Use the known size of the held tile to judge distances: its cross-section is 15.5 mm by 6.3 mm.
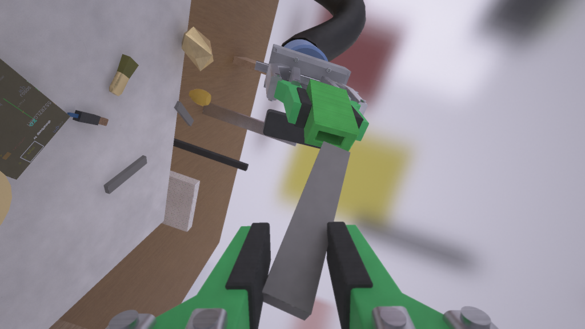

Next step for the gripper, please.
Tilt the held tile's back end 16° right and 9° away from the camera, pivoting on its tip. Twist it 2° clockwise, as seen from its back end. Shift the held tile 0.2 cm left and 0.1 cm toward the camera. Then push it straight in.
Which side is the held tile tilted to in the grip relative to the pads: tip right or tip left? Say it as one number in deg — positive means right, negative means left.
17
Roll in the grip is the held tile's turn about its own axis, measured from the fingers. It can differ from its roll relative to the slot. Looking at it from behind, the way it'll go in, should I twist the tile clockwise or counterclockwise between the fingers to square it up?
counterclockwise
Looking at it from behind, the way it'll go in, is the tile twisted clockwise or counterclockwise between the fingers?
clockwise
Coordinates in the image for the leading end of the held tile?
(334, 150)
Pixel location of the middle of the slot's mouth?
(329, 139)
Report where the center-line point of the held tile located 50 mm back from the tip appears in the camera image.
(312, 220)
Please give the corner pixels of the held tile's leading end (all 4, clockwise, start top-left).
(323, 140), (350, 152), (345, 160), (319, 149)
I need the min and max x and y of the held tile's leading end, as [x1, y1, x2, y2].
[319, 140, 350, 160]
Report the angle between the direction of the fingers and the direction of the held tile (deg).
33°
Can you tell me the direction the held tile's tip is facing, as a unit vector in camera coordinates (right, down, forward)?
[0.29, -0.60, 0.74]
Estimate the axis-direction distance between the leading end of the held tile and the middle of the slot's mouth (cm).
1.0 cm
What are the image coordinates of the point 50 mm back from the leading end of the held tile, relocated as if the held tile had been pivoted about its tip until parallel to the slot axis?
(349, 231)
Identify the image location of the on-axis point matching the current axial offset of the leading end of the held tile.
(331, 150)
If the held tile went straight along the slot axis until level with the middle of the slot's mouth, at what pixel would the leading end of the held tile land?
(332, 139)
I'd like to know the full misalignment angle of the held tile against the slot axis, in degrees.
18°
